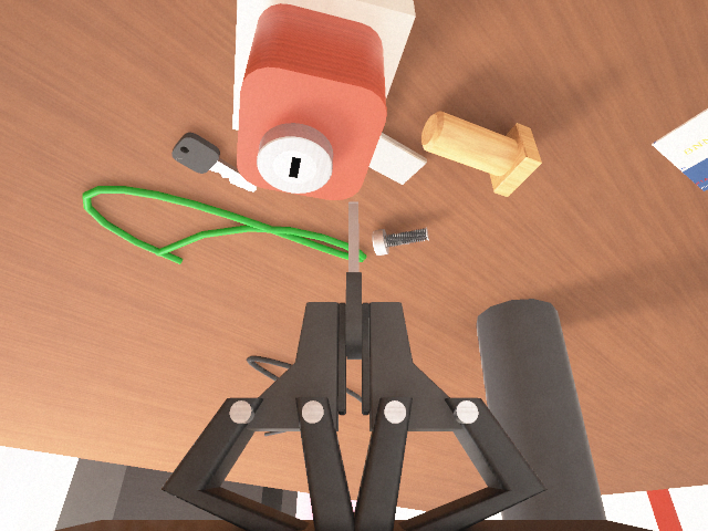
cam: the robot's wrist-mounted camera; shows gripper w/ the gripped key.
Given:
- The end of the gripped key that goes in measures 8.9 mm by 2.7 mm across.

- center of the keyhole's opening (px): [294, 167]
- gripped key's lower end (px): [353, 204]
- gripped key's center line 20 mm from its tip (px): [353, 265]
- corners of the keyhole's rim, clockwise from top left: [292, 156], [301, 158], [297, 178], [288, 176]
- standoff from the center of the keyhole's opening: 27.4 mm
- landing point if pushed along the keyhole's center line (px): [354, 141]
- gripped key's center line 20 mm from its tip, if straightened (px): [353, 261]
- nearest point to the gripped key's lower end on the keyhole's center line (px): [287, 229]
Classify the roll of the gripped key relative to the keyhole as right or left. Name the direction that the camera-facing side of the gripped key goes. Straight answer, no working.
left
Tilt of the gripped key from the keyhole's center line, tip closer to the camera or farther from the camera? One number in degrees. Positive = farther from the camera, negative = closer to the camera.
-6
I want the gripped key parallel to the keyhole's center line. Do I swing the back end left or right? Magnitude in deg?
1° left
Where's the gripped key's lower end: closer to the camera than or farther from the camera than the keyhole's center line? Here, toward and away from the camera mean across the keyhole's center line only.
closer
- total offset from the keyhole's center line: 23.3 mm
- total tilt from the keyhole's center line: 6°
